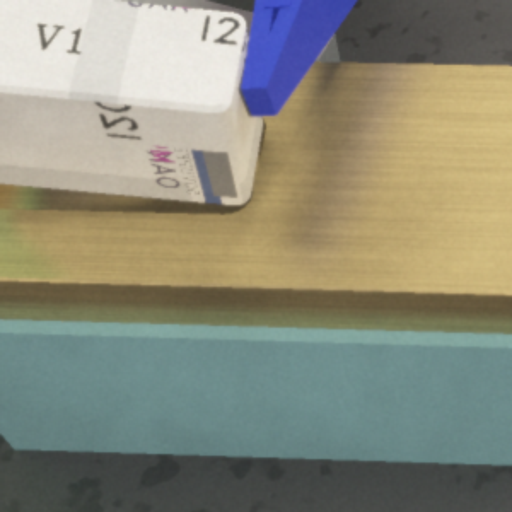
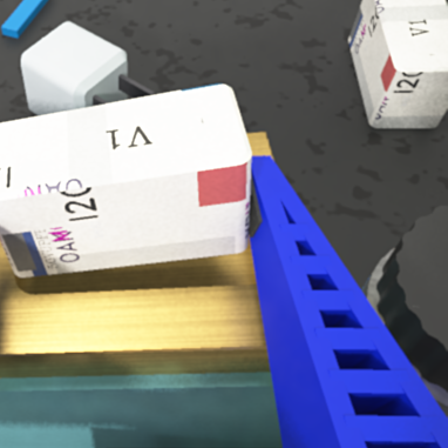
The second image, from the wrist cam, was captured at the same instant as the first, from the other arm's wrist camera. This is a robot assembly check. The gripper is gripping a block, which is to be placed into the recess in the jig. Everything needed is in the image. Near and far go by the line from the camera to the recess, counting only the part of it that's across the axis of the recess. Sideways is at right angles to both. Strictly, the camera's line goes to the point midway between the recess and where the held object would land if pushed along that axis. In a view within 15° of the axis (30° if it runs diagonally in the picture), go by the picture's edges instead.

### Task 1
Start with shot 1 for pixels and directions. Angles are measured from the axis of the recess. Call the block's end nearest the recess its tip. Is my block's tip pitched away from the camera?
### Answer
Yes.
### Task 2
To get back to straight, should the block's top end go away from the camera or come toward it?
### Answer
Away
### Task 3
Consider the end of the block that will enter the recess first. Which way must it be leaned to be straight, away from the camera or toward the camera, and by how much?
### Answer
Toward the camera, 7.1°
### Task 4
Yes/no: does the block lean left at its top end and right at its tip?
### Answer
no
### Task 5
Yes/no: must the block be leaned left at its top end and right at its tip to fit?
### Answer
yes
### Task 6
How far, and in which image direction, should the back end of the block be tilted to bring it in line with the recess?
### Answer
3.3° to the left
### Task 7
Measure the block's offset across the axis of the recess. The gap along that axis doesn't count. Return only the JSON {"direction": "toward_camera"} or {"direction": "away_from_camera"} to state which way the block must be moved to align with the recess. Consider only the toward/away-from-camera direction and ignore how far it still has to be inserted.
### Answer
{"direction": "away_from_camera"}
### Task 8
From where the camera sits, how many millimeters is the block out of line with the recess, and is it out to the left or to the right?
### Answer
1 mm, to the right
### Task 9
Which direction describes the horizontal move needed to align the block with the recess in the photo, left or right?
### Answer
Left
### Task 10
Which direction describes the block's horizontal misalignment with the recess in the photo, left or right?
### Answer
Right
